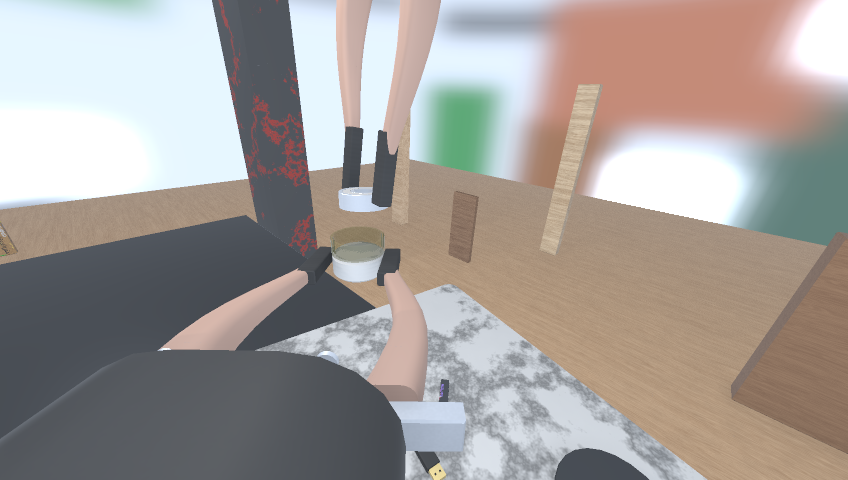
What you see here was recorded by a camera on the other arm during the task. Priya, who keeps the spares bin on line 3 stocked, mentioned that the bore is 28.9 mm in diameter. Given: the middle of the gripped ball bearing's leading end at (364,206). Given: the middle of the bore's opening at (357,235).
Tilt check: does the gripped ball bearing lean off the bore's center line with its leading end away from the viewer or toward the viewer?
toward
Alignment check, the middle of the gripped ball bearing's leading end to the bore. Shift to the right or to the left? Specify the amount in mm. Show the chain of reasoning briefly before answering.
Leading end at (364,206), bore at (357,235)
Gap along the axis ≈ 17.0 mm
Pushed straight in, it lands at (365,232)
Its miss has a component of 7.7 px to the right
Scale that way ≈ 1.68 px/mm
Offset = 7.7 / 1.68 = 4.6 mm
=> 4.6 mm left
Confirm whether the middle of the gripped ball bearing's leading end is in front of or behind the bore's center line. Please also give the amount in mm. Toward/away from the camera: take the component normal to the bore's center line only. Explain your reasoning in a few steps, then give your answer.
Leading end at (364,206), bore at (357,235)
Gap along the axis ≈ 17.0 mm
Pushed straight in, it lands at (365,232)
Its miss has a component of 2.7 px away from the viewer
Scale that way ≈ 0.62 px/mm
Offset = 2.7 / 0.62 = 4.4 mm
=> 4.4 mm behind
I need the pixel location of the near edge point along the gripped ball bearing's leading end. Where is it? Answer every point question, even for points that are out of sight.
(364,212)
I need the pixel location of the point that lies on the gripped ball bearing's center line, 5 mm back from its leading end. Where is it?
(364,197)
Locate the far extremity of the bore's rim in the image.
(357,227)
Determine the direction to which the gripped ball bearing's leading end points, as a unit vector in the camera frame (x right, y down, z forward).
[-0.03, 0.94, 0.34]
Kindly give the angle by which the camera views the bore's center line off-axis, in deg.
68
